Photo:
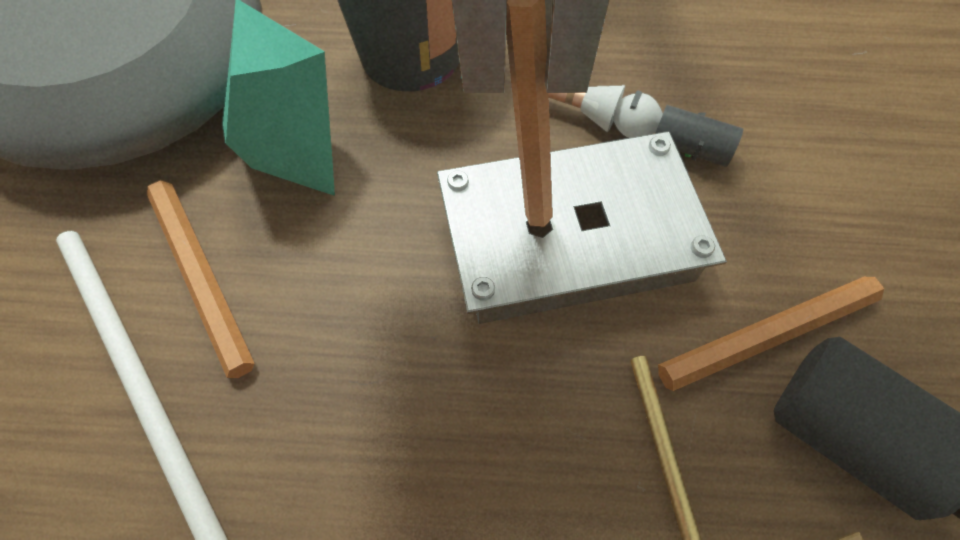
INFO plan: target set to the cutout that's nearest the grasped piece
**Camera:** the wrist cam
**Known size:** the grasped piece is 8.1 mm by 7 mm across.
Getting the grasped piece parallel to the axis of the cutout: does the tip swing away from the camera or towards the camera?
Away
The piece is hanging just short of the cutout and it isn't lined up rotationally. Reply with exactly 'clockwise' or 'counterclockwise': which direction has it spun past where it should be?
counterclockwise
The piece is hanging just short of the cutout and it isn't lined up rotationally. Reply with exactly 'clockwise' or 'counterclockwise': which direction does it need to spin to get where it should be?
clockwise
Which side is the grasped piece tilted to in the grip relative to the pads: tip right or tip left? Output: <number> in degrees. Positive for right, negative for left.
7
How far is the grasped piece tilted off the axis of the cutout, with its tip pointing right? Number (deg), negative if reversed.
8
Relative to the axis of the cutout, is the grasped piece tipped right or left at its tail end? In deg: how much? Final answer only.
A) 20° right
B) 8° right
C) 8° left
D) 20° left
C
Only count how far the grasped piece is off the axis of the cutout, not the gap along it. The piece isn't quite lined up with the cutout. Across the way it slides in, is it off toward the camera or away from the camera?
away
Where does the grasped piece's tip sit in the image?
x=538, y=215
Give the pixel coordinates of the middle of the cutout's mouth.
x=539, y=225
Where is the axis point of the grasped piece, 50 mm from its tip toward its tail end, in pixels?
x=529, y=81
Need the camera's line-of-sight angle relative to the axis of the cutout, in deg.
31°
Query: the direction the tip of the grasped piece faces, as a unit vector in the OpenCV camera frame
[0.12, 0.51, 0.85]
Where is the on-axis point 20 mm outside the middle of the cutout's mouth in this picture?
x=546, y=186
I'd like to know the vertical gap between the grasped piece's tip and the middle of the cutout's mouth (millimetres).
3.0 mm
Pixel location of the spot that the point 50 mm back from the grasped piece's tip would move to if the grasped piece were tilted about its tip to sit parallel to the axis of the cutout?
x=559, y=91
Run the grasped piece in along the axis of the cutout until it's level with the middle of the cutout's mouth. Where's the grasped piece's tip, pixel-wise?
x=538, y=221
